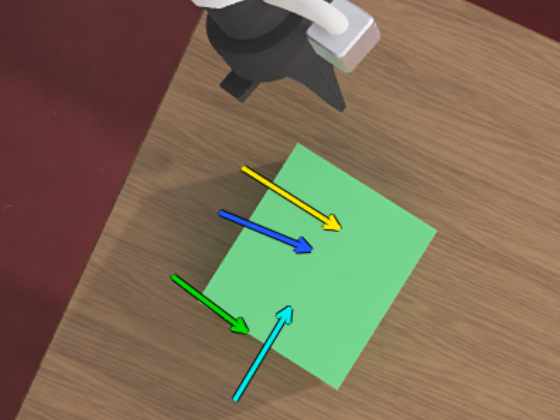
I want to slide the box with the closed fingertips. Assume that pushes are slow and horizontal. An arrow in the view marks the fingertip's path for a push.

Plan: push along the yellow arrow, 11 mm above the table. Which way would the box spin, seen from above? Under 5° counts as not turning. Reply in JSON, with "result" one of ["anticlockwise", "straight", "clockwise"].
{"result": "clockwise"}
